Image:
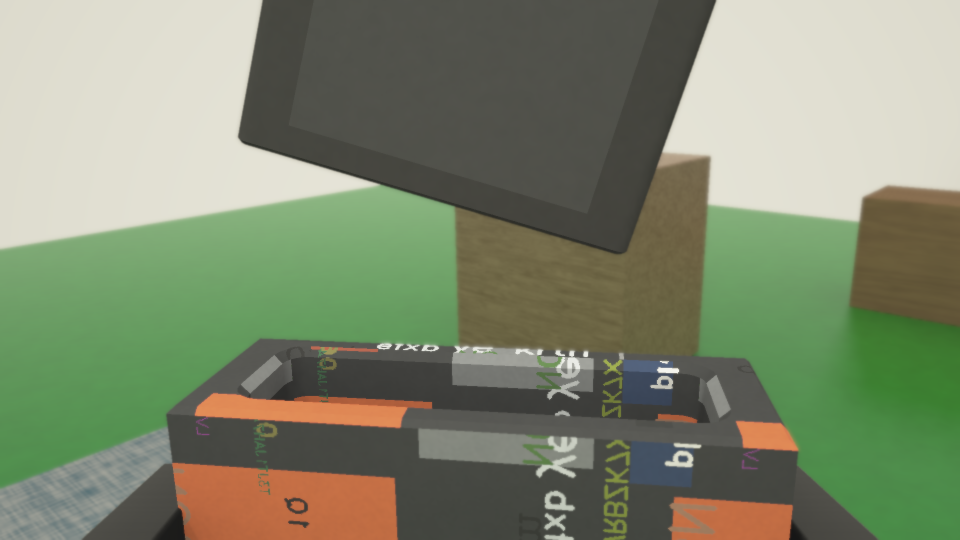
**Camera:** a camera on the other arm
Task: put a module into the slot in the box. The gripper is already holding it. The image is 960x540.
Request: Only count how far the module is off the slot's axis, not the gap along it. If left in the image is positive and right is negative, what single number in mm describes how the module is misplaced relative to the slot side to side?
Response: +6.0 mm
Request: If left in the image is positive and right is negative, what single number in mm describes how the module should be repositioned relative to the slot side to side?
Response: -6.0 mm
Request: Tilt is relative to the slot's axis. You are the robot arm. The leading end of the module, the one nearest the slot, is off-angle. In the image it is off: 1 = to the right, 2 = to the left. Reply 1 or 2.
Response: 2
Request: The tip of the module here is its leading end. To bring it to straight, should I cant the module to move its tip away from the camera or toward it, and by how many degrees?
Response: Tip toward the camera, 3.6°
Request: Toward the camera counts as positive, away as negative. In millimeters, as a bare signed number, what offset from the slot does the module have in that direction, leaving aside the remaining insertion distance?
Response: -21.7
